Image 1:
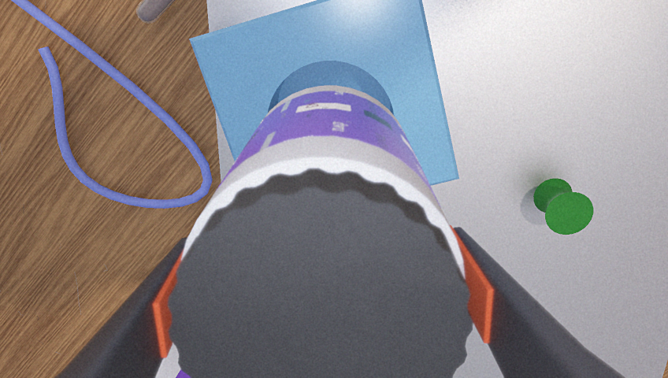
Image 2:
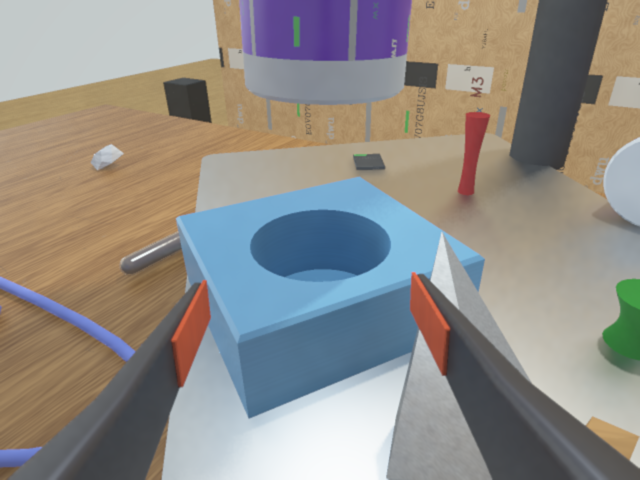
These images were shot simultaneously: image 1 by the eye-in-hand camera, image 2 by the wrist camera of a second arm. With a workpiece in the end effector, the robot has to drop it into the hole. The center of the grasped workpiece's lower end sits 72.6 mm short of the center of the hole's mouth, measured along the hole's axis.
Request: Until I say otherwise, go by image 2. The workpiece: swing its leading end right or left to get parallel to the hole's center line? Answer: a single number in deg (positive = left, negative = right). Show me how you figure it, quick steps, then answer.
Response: Leading end at [324, 88]
30 mm back along its center line: [325, 9]
If it were straight, that would be at [323, 9]
The difference has a component of 2.2 px right
At about 2.57 px/mm, that's 2.2 / 2.57 = 0.9 mm
Its back end leans asin(0.9 / 30) = 2° that way, so its leading end points left
Answer: -2
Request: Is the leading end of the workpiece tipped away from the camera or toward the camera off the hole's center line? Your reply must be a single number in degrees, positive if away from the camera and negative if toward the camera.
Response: -2
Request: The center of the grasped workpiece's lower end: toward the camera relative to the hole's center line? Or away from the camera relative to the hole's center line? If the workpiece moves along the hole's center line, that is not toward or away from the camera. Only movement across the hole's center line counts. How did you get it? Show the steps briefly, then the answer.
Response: Image 2: leading end at [324, 88], hole at [320, 240]
Image 1: leading end at [330, 165], hole at [330, 125]
Let g be the gap along the axis, d the offset away from image 2's camera, and s the offset to the right in image 2
s ≈ 3.1 mm
In image 2 it looks 64.0 mm out along the axis: 0.86 g + 0.51 d = 64.0
In image 1 it looks 15.7 mm out along the axis: 0.26 g - 0.97 d - 0.01 s = 15.7
Solving: g = 72.5 mm, d = 3.2 mm
Answer: away
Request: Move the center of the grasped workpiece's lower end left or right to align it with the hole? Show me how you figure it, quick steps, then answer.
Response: Leading end at [324, 88], hole at [320, 240]
Gap along the axis ≈ 72.6 mm
Pushed straight in, it lands at [326, 237]
Its miss has a component of 6.2 px right
Scale that way ≈ 2.0 px/mm
Offset = 6.2 / 2.0 = 3.1 mm
Answer: left
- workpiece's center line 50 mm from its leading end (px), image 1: [327, 212]
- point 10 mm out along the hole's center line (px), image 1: [329, 130]
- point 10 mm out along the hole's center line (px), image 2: [319, 223]
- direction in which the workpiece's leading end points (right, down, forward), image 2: [-0.01, 0.88, 0.48]
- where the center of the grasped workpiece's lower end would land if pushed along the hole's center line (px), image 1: [337, 121]
